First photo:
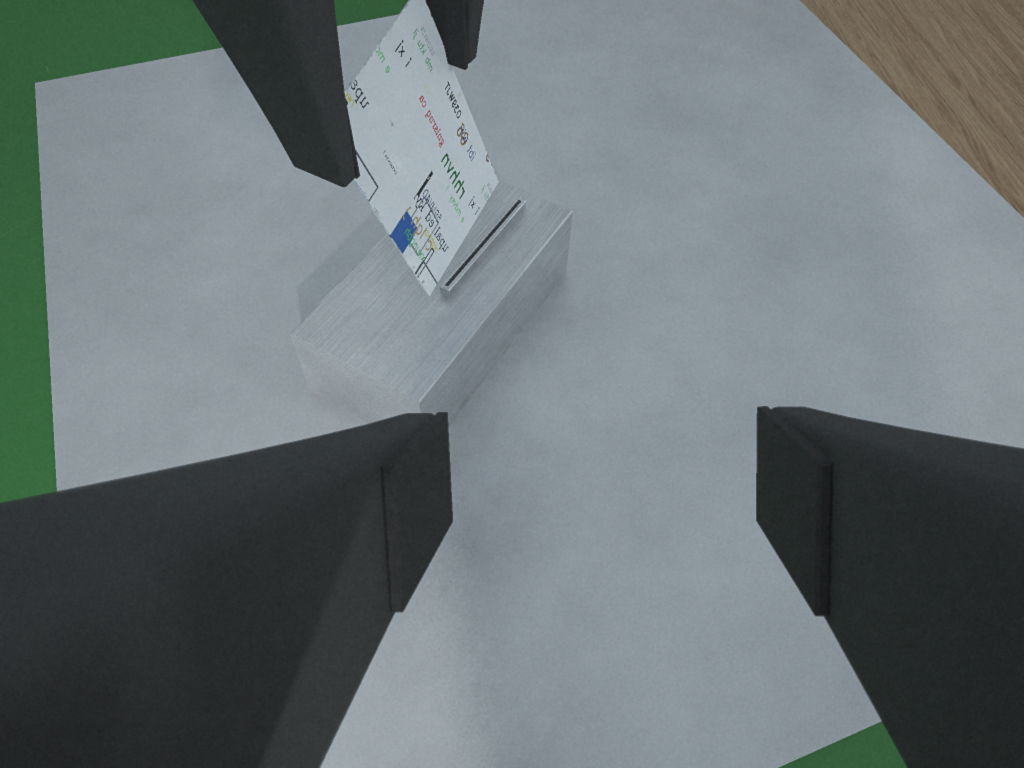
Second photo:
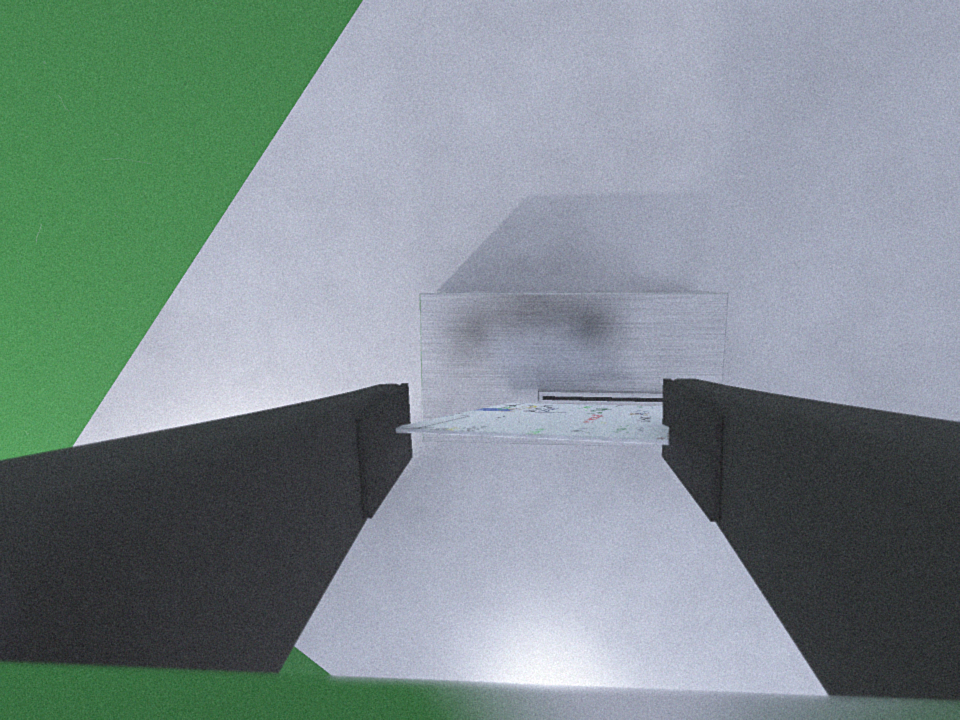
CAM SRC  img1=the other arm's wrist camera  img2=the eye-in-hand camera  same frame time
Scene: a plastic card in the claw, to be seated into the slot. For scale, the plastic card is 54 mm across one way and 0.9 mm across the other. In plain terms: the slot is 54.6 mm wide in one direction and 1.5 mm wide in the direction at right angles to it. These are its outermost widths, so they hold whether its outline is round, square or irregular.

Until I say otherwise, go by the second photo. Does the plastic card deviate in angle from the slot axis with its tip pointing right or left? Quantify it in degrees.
right, 14°

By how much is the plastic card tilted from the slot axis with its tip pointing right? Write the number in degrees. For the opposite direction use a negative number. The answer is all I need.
14

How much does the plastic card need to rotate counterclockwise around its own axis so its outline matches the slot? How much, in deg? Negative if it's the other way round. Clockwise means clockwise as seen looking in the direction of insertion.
-2

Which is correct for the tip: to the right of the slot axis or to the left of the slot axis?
left

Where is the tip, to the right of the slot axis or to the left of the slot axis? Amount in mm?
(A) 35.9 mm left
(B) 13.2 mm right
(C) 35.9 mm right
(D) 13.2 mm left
D

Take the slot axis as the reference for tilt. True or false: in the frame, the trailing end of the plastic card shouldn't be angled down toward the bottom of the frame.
False

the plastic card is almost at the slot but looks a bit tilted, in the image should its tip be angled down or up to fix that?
its tip should be angled up.
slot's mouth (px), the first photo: (484, 241)
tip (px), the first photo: (464, 237)
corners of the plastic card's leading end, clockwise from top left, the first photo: (495, 184), (497, 185), (431, 293), (429, 292)
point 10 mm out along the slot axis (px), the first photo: (484, 222)
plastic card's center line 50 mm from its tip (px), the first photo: (416, 144)
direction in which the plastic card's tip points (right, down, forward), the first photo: [0.24, 0.43, 0.87]
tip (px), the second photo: (584, 405)
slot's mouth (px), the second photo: (618, 399)
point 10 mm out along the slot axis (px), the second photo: (622, 405)
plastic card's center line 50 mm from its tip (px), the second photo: (555, 418)
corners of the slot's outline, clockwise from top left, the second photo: (544, 396), (693, 398), (693, 402), (544, 400)
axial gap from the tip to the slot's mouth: 13.2 mm
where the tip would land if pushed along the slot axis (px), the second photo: (581, 397)
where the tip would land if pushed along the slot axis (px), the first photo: (465, 261)

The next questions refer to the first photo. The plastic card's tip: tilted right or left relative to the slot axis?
right

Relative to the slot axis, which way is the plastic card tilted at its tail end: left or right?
left
